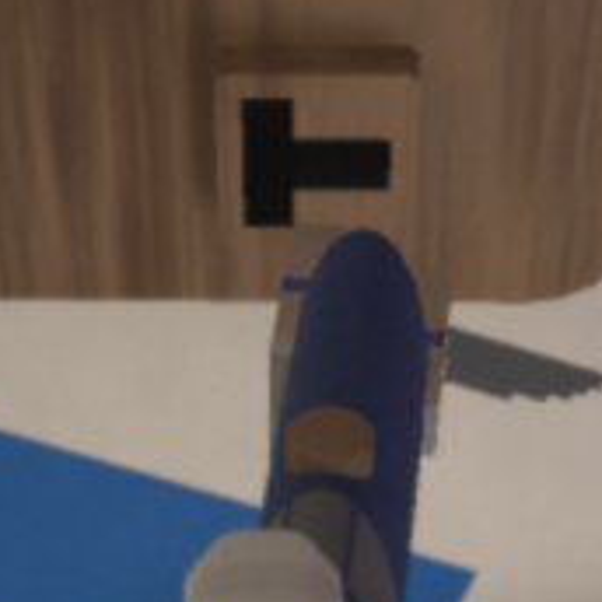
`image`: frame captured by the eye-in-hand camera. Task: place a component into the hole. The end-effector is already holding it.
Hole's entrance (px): (316, 164)
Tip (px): (373, 291)
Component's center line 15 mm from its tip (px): (342, 498)
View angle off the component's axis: 34.6 degrees
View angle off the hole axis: 32.8 degrees
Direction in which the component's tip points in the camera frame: [0.13, -0.72, 0.68]
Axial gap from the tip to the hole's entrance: 12.1 mm
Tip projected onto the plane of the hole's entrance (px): (371, 146)
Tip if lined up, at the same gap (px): (313, 309)
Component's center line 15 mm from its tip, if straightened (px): (376, 508)

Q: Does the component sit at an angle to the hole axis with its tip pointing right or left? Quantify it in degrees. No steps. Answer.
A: Right, 5.3 degrees

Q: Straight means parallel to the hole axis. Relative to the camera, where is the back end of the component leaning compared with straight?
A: Toward the camera

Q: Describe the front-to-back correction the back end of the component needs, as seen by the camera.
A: Leaning away from the camera

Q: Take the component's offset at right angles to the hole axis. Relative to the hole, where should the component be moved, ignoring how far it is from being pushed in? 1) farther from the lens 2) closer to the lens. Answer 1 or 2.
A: 1

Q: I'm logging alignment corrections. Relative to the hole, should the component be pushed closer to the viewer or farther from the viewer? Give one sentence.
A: It should be pushed farther from the viewer.
